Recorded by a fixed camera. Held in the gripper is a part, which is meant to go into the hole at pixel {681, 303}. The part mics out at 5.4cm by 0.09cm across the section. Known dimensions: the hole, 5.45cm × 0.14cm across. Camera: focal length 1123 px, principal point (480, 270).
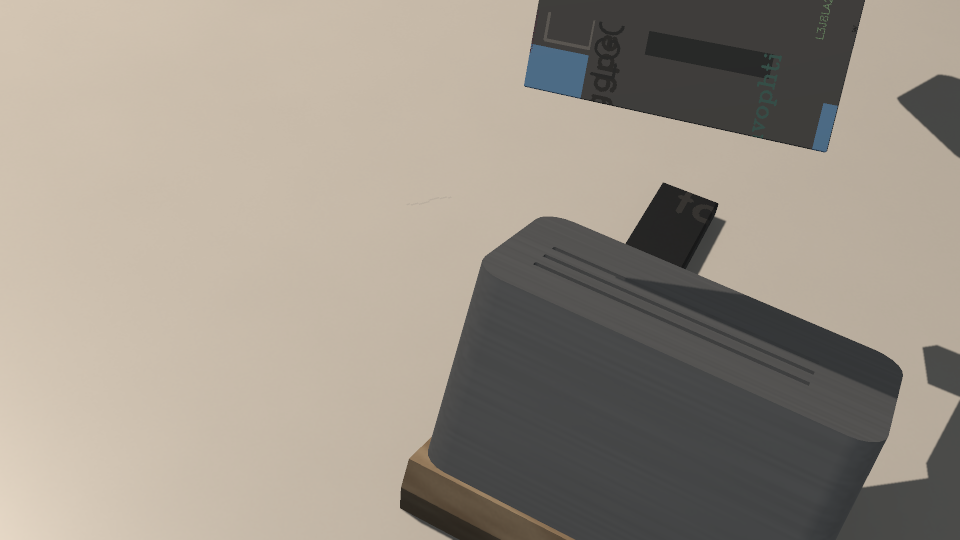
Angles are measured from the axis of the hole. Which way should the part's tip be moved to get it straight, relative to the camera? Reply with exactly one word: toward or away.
away

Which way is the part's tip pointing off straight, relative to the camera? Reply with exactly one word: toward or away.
toward

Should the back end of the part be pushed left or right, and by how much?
Right, 8°

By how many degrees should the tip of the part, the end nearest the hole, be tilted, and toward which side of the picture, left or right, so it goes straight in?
8° to the left

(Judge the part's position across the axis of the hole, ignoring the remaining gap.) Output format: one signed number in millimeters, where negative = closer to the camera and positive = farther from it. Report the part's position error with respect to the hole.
-9.9

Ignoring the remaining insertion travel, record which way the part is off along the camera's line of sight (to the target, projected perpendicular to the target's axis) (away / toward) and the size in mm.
Toward, 9.9 mm

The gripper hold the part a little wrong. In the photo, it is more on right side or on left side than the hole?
Left side

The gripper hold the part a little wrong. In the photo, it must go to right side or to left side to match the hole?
Right side

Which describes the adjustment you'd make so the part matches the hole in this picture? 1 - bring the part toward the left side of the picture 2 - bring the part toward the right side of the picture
2
